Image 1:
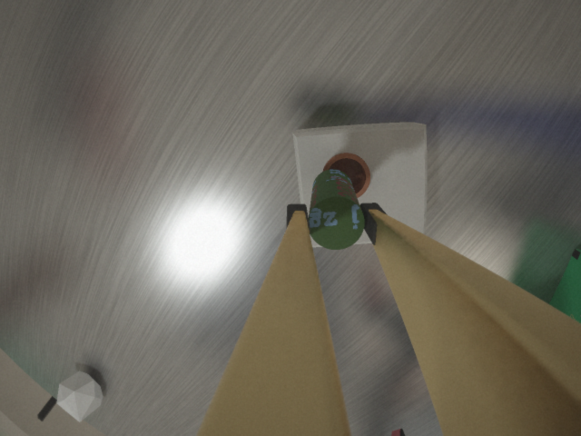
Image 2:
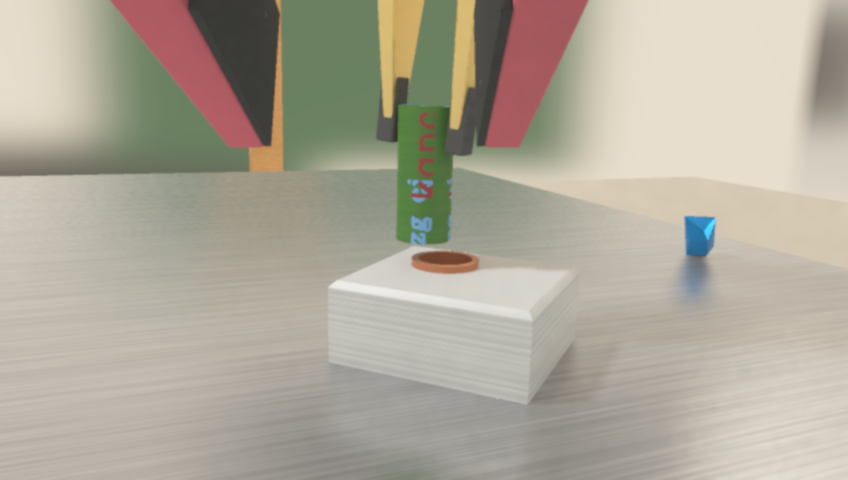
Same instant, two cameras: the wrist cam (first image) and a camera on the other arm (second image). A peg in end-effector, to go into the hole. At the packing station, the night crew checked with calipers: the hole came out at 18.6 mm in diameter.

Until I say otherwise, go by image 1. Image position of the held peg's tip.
[332, 189]
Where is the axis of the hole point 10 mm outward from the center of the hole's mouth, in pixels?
[348, 182]
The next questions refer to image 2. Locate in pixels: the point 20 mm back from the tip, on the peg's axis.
[424, 179]
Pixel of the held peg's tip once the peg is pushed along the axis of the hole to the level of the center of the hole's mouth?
[422, 257]
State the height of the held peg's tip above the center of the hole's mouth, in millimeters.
6.6
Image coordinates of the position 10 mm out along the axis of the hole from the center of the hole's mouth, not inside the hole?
[446, 229]
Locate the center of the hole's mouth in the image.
[445, 258]
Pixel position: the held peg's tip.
[423, 238]
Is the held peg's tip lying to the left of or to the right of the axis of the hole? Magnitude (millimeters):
7.7 mm left
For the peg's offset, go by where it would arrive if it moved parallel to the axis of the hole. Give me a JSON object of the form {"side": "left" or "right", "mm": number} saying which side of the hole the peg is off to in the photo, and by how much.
{"side": "left", "mm": 7.7}
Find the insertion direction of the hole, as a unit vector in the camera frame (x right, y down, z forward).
[-0.03, 0.98, 0.21]
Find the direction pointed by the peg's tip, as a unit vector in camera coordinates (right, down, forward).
[-0.03, 0.98, 0.21]
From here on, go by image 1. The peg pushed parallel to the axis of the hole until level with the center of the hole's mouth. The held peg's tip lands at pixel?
[332, 185]
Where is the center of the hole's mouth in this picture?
[346, 177]
